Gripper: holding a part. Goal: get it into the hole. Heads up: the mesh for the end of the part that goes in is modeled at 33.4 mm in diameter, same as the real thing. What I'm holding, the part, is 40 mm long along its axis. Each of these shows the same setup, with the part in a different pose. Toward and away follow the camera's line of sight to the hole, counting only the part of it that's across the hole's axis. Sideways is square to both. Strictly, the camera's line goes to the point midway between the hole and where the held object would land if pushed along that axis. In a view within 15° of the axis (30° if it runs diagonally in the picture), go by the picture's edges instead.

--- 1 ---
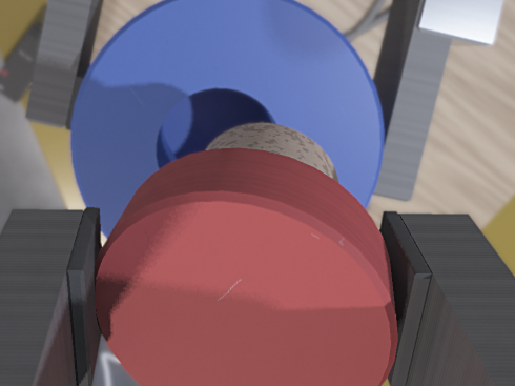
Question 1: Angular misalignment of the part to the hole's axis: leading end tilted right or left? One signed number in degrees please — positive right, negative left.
14

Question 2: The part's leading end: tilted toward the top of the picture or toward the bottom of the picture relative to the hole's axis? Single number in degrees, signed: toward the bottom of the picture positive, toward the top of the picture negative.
-15

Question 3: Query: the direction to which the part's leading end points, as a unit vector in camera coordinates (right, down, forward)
[0.23, -0.38, 0.90]

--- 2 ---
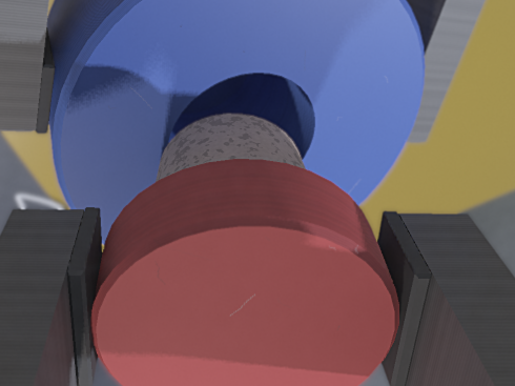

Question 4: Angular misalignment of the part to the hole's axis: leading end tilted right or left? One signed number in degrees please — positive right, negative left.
13

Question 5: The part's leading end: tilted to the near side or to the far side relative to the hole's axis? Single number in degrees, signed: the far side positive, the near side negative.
8

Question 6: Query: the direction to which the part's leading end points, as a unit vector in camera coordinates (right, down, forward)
[-0.01, -0.49, 0.87]

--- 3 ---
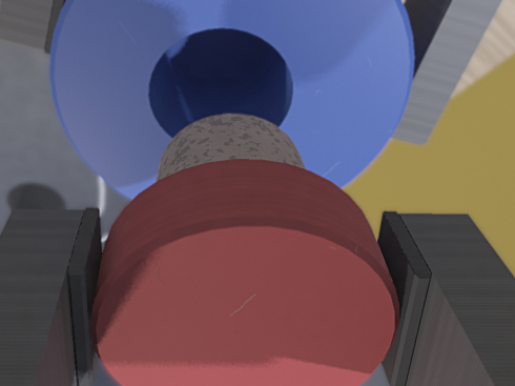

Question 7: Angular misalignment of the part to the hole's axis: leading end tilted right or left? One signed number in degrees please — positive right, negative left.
0

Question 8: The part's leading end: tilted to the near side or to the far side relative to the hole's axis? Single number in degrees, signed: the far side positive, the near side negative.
0

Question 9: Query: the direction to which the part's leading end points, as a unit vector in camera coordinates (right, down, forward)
[-0.01, -0.49, 0.87]

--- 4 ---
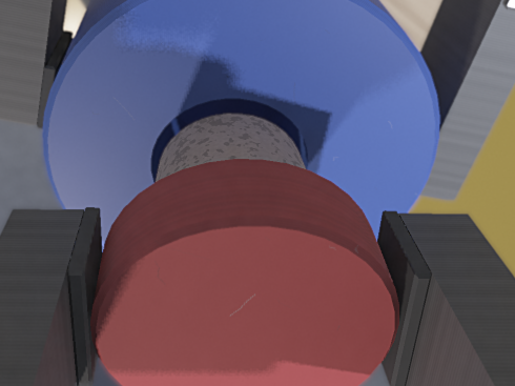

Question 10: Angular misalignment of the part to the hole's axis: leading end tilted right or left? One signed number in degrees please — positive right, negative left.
0

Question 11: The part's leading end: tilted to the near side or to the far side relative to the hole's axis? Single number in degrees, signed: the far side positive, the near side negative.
0

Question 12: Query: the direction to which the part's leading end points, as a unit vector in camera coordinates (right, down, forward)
[-0.01, -0.49, 0.87]

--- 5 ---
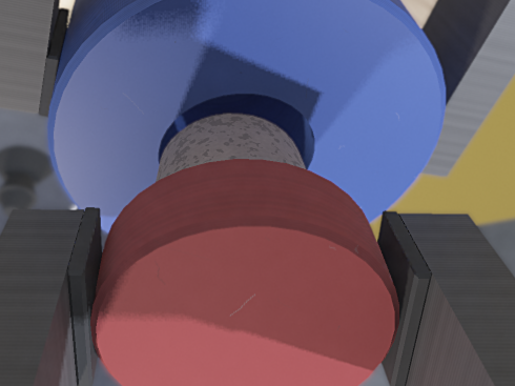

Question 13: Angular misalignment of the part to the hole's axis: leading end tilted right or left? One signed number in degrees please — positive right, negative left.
2

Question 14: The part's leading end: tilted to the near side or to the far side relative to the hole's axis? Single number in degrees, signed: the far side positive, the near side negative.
9

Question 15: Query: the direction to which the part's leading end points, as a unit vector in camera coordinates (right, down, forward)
[-0.01, -0.49, 0.87]

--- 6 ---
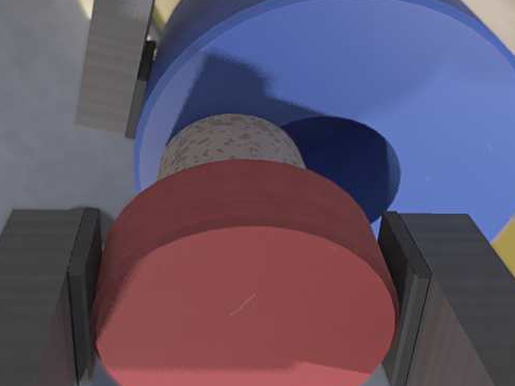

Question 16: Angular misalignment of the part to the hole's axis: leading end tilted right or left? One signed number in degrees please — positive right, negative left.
-3

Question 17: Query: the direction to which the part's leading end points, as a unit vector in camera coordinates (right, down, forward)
[-0.01, -0.49, 0.87]

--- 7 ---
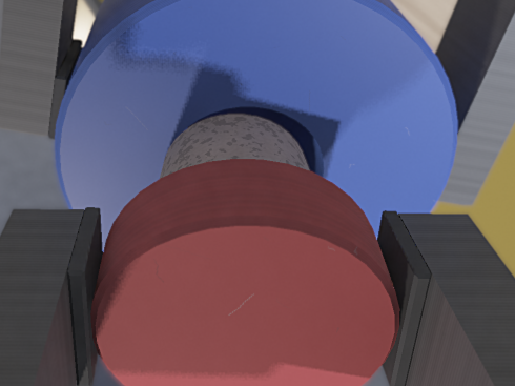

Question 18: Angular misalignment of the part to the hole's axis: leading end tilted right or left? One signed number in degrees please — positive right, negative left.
1

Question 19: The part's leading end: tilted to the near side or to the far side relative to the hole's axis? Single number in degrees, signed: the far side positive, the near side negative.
0

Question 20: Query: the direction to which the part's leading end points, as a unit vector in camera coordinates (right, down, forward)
[0.01, -0.49, 0.87]

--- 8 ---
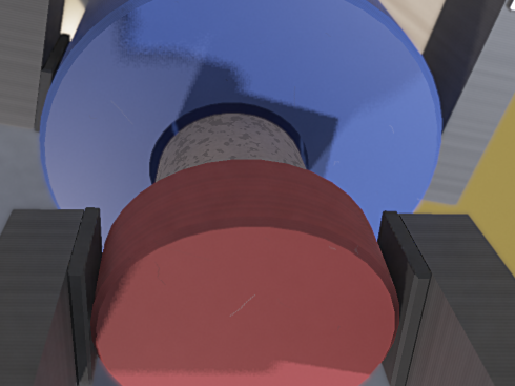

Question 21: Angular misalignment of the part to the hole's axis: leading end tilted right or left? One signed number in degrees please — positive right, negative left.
0

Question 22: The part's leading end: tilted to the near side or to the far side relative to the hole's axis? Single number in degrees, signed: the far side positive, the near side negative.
0

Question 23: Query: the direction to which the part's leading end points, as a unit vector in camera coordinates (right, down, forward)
[-0.01, -0.49, 0.87]
